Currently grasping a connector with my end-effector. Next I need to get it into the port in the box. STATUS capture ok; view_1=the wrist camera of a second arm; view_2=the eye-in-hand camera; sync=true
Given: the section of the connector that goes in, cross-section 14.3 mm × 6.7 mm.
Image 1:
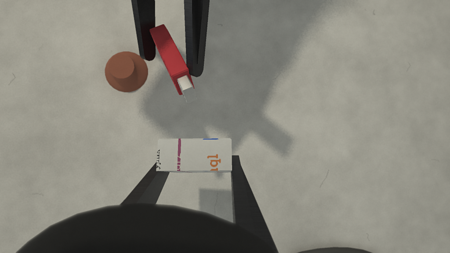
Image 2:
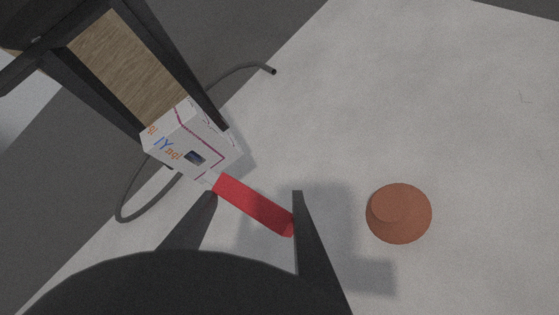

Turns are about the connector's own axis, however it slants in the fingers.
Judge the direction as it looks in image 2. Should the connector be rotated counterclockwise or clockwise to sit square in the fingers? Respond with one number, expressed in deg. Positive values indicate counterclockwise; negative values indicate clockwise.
-24

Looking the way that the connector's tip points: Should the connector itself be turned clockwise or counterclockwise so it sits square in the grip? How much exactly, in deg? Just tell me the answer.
Clockwise, 24°
